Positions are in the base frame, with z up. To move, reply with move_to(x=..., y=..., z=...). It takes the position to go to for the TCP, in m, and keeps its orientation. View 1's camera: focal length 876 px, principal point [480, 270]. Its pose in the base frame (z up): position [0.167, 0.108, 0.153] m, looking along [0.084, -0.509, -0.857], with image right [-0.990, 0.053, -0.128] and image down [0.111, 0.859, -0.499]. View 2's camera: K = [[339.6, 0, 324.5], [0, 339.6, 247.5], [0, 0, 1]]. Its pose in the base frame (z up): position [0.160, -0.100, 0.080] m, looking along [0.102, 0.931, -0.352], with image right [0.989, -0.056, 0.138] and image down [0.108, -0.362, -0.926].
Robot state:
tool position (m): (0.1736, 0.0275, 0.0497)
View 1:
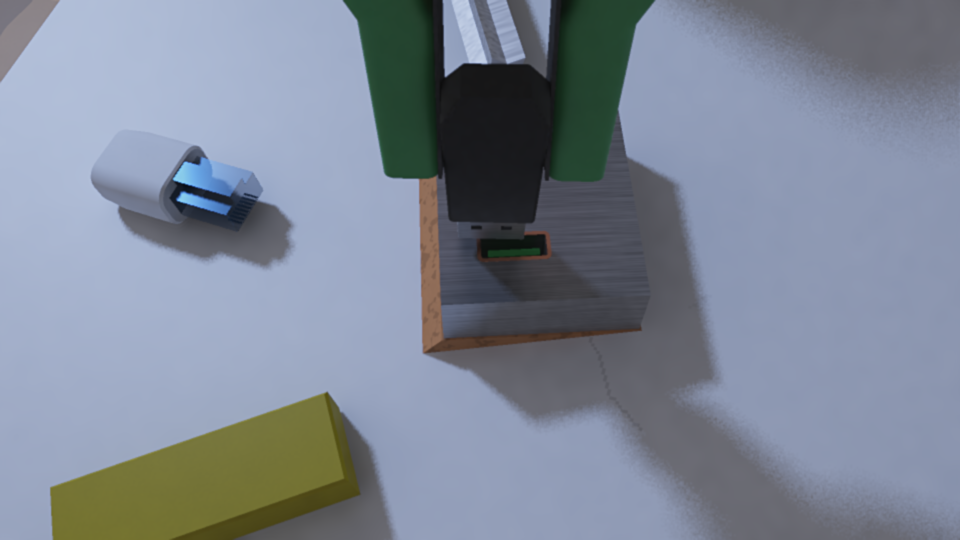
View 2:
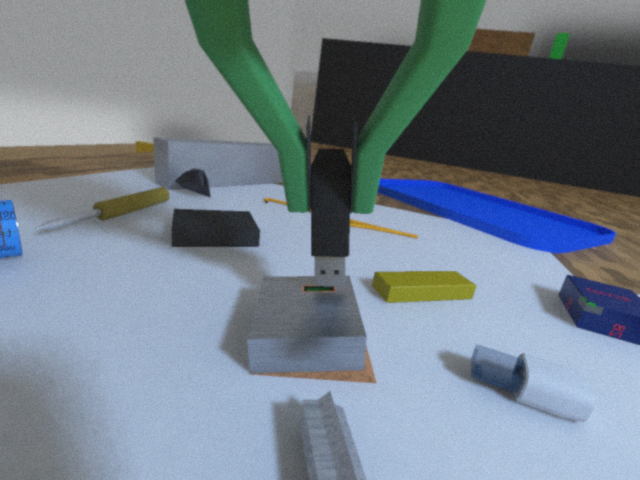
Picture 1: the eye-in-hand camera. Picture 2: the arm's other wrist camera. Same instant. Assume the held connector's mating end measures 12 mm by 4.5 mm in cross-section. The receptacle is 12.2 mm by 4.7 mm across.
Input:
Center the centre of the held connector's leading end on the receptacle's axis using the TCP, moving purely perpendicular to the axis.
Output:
move_to(x=0.1696, y=0.0300, z=0.0492)

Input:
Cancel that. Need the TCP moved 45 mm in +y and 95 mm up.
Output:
move_to(x=0.1736, y=0.0725, z=0.1447)
